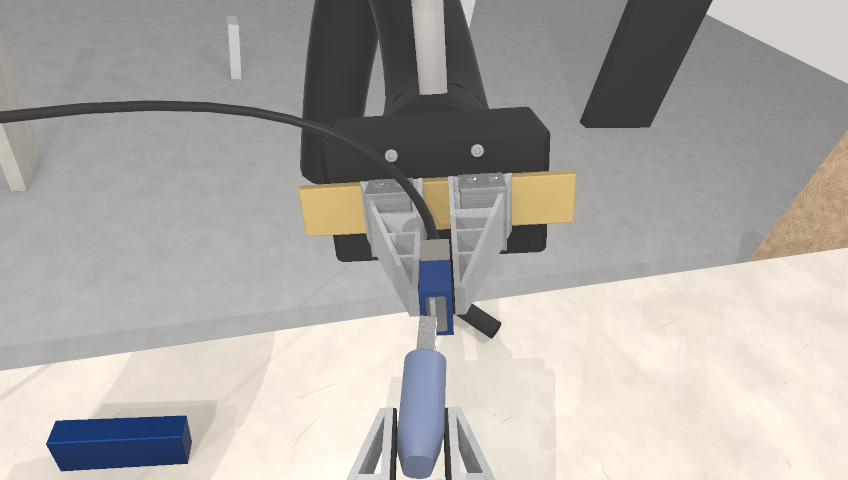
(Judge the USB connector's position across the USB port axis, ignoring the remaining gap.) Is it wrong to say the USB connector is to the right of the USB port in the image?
Yes

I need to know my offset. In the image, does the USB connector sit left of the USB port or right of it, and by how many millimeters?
Left of it, 3 mm

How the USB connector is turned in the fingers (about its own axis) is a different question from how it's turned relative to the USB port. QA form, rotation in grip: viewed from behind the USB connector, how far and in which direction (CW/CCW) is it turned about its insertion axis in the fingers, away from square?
4° CW

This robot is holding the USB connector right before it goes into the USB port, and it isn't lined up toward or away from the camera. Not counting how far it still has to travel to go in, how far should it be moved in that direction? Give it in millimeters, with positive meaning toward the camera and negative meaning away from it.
+3 mm

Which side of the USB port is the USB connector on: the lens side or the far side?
the far side

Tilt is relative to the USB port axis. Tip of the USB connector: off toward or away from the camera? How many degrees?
Toward, 7°

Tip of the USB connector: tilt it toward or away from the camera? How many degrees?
Away, 7°

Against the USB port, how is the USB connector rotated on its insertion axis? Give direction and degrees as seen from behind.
Clockwise 8°

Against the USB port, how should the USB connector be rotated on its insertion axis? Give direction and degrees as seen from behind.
Anticlockwise 8°

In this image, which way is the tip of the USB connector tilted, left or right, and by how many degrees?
Right, 3 degrees

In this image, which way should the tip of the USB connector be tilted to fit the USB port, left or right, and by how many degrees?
Left, 3 degrees
